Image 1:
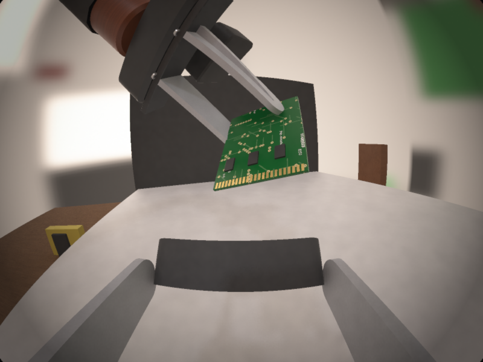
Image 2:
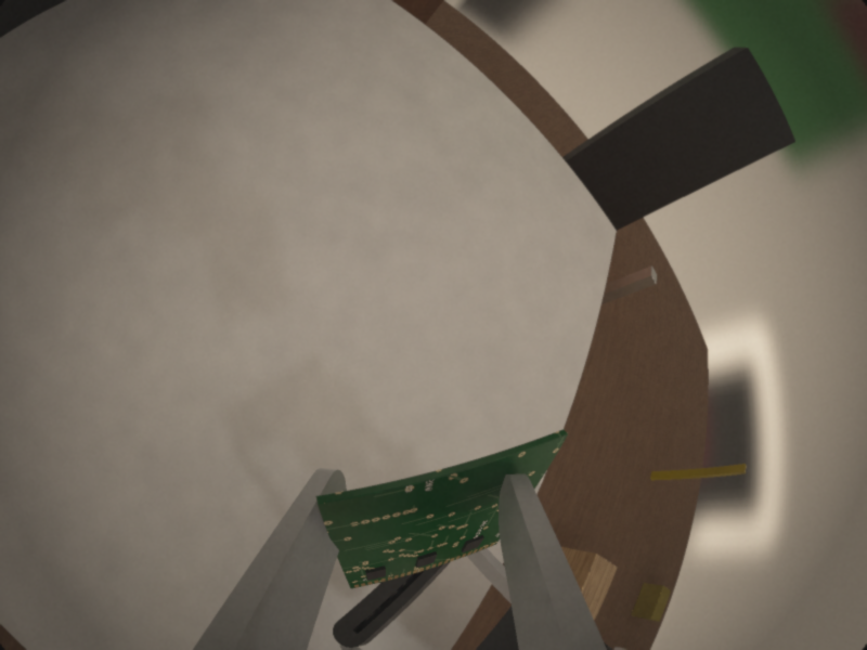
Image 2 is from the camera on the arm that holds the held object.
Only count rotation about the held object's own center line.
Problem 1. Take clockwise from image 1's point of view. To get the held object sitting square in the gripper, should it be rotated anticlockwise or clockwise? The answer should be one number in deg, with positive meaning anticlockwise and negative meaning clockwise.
23
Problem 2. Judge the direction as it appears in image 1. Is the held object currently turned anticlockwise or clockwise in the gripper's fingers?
clockwise
